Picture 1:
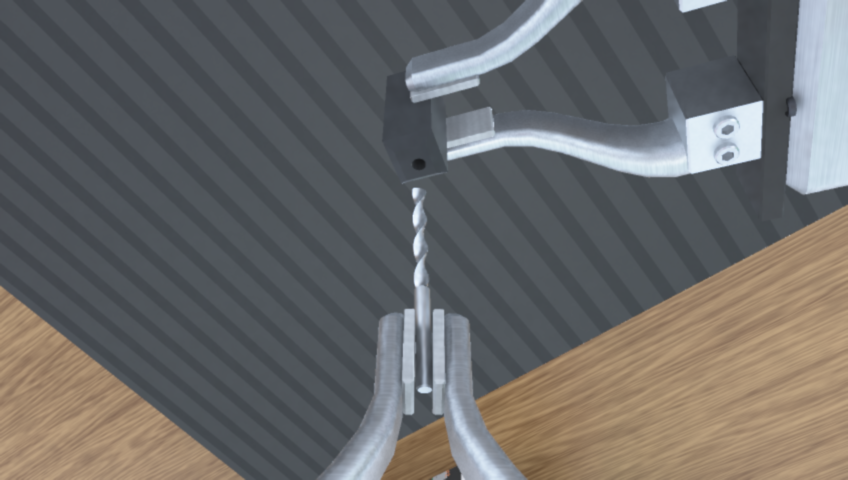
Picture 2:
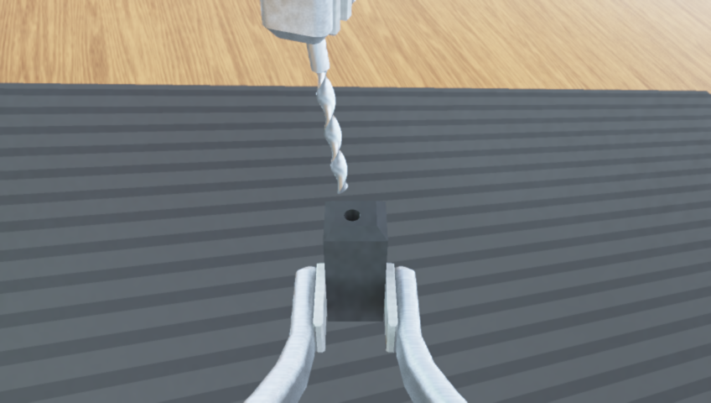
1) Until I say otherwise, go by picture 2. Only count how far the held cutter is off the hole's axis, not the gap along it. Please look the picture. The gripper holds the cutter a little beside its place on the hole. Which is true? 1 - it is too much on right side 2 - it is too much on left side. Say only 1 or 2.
2
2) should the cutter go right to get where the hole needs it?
yes
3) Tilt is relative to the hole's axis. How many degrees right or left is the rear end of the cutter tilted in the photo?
7° left.
